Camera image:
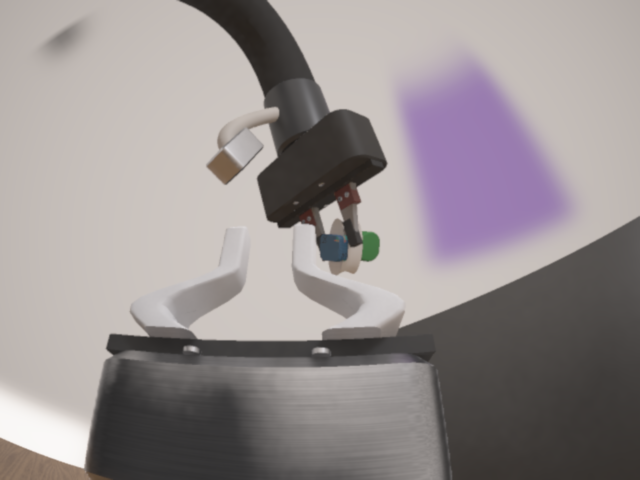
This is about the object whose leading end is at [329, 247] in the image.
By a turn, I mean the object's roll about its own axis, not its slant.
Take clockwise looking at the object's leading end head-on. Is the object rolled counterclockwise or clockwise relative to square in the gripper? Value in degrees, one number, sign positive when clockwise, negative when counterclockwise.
27
